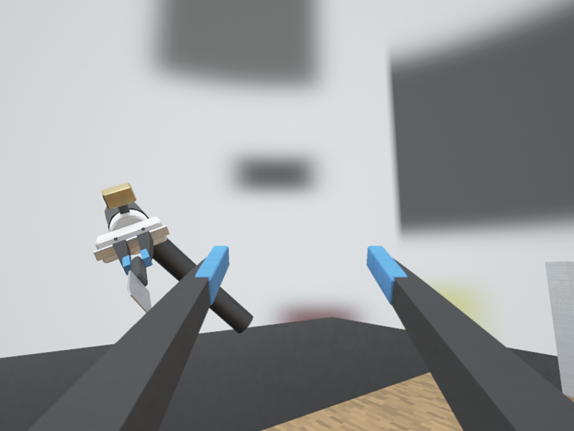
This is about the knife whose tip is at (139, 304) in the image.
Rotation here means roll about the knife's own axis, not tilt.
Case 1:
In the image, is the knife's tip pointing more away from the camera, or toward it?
Toward

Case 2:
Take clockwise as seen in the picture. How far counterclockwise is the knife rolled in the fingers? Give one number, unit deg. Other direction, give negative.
16

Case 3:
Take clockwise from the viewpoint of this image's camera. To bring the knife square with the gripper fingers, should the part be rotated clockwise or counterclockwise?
Clockwise
